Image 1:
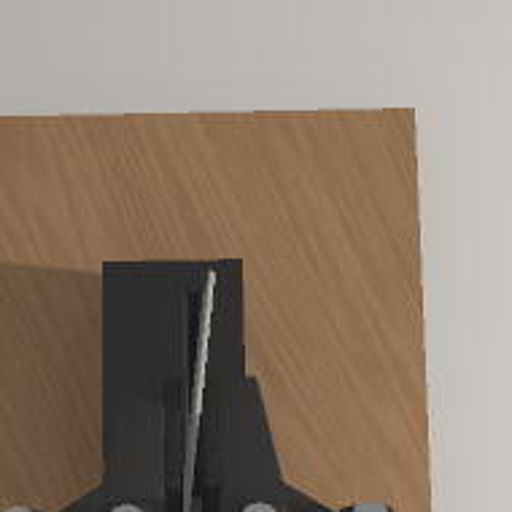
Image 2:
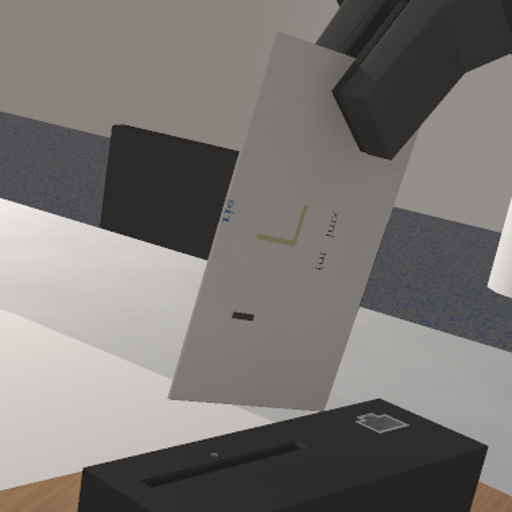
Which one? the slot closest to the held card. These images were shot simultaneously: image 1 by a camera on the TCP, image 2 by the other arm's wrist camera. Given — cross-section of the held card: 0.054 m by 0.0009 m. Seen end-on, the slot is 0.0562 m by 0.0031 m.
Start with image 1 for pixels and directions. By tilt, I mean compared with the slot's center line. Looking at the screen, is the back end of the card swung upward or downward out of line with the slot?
downward
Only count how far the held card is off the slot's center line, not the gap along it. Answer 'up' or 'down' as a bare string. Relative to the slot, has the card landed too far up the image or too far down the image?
down
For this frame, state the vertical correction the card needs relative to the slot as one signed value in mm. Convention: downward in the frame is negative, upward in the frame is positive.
+4.0 mm
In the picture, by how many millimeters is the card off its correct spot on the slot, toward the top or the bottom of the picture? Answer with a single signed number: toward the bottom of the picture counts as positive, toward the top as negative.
+4.0 mm
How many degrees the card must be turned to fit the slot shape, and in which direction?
7° counterclockwise
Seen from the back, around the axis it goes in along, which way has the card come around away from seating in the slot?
Clockwise
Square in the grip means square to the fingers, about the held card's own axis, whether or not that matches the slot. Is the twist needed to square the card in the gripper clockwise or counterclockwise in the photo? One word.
counterclockwise
